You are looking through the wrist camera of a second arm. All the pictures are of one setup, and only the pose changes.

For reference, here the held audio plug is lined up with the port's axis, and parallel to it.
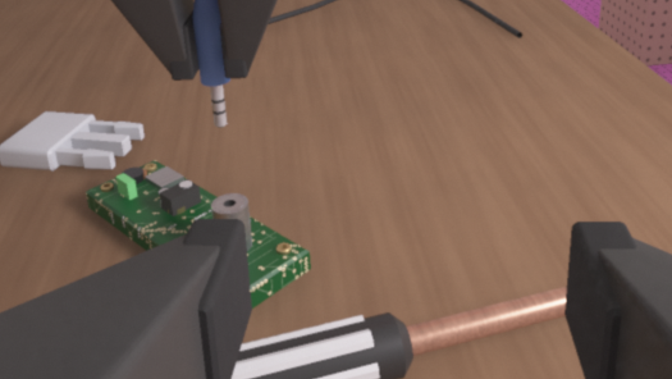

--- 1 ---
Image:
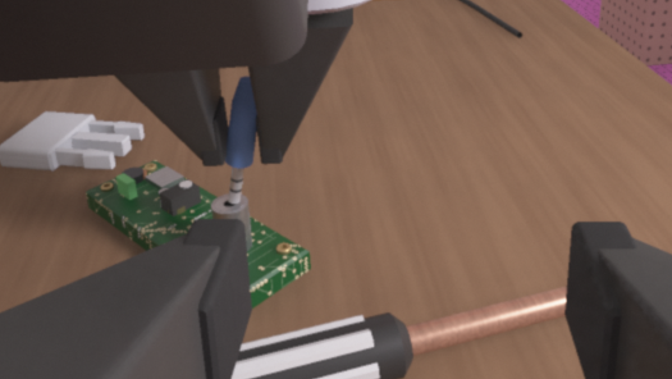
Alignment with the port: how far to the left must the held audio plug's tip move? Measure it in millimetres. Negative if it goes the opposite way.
1.3

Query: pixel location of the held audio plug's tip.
(234, 201)

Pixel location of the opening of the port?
(229, 203)

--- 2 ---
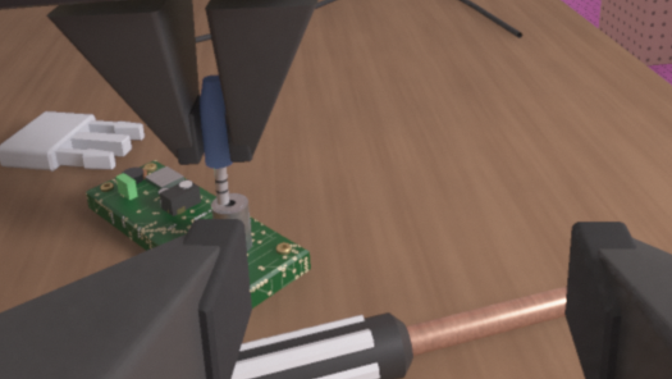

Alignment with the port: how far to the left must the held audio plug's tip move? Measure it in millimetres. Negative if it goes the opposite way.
-1.9

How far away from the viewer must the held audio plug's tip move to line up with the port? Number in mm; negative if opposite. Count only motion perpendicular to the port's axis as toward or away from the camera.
1.7

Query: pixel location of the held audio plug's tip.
(223, 203)

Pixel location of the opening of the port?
(229, 203)

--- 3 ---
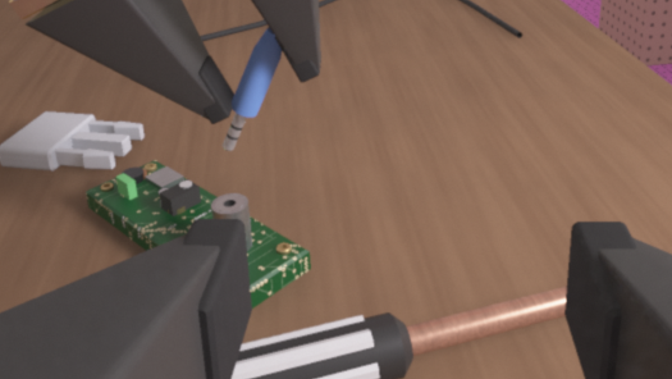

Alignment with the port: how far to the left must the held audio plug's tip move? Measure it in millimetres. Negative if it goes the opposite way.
1.1

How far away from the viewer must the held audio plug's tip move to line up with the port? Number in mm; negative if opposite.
-4.0

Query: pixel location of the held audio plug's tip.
(227, 148)

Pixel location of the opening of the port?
(229, 203)

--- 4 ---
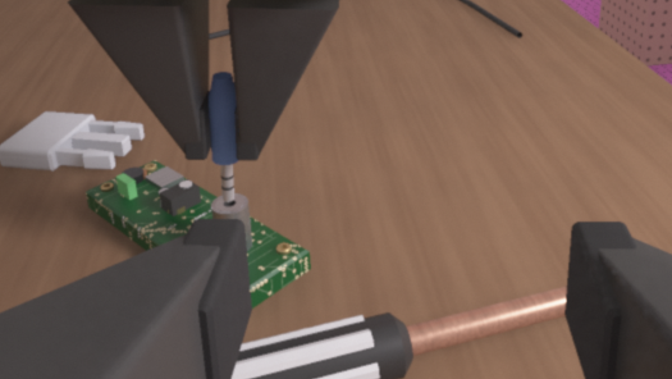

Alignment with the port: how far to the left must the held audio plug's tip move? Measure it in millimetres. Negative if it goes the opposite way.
-0.3

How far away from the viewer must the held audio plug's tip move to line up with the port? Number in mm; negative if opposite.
1.5

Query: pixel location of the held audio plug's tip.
(228, 199)

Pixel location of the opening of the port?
(229, 203)

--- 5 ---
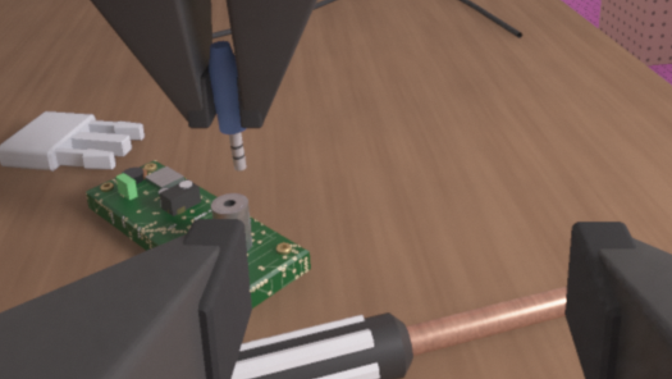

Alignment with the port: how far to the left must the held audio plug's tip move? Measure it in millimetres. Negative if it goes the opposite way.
4.2

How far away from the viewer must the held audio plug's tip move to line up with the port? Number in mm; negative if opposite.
-0.5

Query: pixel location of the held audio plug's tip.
(240, 168)

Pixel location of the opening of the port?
(229, 203)

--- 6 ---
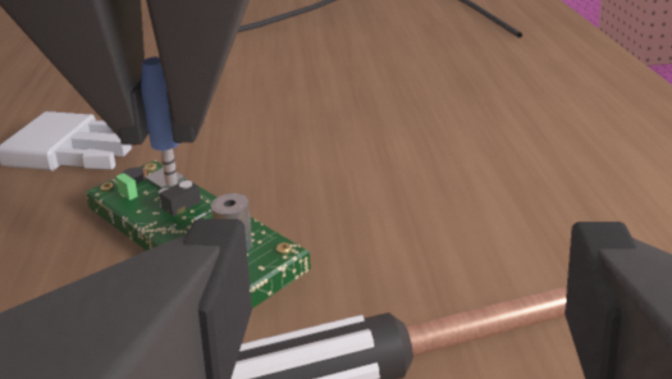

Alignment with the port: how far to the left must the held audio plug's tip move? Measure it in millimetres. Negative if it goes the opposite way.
-15.7

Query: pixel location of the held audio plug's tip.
(171, 183)

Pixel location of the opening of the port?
(229, 203)

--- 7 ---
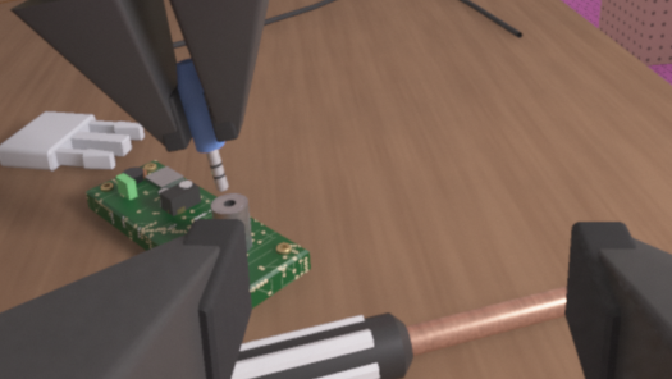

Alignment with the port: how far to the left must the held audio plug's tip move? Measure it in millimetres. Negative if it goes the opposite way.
-1.5

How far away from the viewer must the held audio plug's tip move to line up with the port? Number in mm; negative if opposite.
2.6

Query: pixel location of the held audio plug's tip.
(222, 189)

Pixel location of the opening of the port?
(229, 203)
